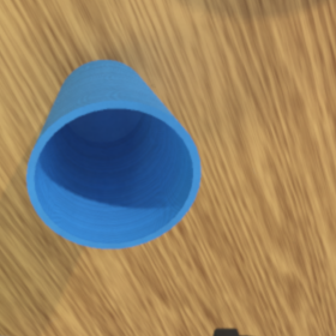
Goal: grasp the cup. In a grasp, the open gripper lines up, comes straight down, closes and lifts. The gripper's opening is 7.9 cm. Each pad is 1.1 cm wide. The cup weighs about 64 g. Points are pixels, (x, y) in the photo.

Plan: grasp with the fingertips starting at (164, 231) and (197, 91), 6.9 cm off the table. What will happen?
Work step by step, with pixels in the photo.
Way in: clear.
The fingers overlap it by 2.0 cm from their tips.
They meet a corner or a slope.
That's too steep for friction to hold.
Answer: It slips out as the fingers close.
